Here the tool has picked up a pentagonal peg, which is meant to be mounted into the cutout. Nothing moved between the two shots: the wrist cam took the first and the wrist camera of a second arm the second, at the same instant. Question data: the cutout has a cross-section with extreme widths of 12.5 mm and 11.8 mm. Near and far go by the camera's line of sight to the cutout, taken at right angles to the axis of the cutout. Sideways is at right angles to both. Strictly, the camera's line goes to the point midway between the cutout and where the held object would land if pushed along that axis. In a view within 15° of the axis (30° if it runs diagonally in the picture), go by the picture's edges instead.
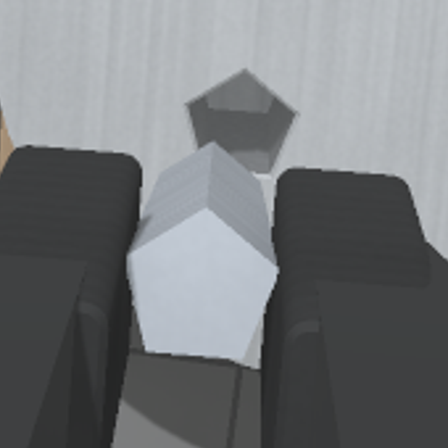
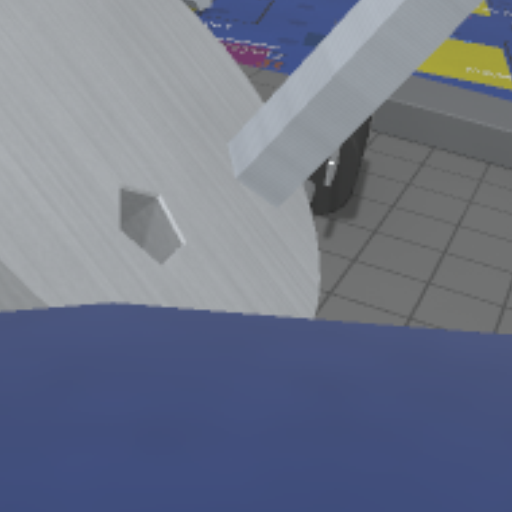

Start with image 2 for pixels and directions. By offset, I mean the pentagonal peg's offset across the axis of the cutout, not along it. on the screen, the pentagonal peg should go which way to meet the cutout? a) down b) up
b
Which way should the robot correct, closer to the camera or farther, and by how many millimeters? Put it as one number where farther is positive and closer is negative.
+2.7 mm
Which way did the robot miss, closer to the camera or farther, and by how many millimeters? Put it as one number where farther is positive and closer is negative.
-2.7 mm
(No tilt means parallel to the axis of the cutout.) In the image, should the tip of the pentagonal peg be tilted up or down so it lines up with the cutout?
up
